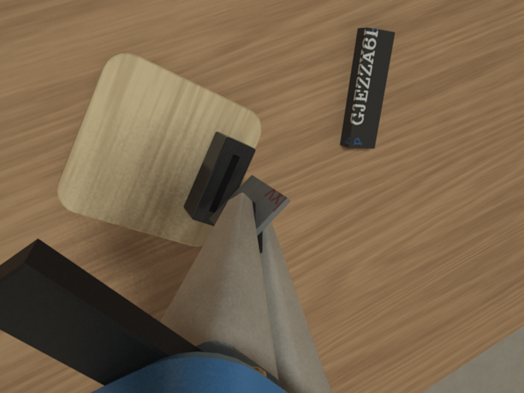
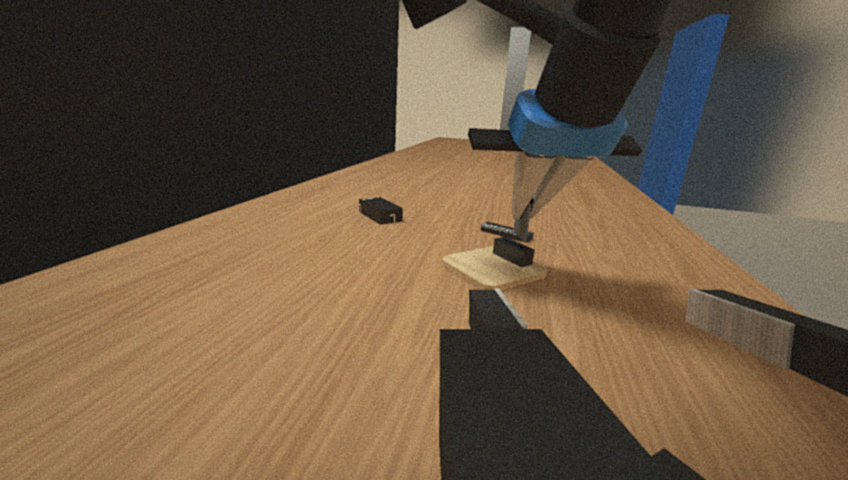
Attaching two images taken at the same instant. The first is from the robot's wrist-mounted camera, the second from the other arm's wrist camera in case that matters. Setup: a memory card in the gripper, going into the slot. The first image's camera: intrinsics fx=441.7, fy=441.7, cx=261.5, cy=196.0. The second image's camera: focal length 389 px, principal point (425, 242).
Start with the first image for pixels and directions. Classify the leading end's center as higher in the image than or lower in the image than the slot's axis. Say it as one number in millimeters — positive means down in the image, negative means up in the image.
3.9
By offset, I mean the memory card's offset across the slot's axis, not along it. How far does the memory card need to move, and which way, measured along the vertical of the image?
3.9 mm toward the top
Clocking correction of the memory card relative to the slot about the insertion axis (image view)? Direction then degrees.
CCW 23 deg
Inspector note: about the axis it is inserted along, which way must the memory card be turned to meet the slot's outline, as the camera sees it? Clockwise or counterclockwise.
counterclockwise
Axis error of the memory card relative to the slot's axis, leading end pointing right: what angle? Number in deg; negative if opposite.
1
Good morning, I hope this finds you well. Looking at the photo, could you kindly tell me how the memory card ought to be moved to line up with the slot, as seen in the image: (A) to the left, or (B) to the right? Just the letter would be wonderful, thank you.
A
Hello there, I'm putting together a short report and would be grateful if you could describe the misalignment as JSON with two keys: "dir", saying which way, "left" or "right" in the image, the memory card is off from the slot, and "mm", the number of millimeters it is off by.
{"dir": "right", "mm": 0.8}
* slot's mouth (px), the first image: (224, 184)
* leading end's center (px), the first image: (232, 198)
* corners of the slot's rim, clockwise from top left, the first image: (233, 154), (240, 157), (215, 213), (208, 211)
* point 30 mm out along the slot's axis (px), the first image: (252, 207)
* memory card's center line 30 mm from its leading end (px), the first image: (261, 223)
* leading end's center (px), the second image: (519, 237)
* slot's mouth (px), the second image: (513, 243)
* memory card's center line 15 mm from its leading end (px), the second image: (521, 220)
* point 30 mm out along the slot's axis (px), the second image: (518, 210)
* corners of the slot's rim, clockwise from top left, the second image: (502, 239), (505, 239), (526, 248), (523, 248)
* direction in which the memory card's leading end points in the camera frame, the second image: [-0.03, 0.94, 0.35]
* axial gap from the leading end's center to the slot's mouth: 6.9 mm
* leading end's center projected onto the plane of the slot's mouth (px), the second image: (518, 244)
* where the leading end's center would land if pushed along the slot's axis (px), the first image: (226, 193)
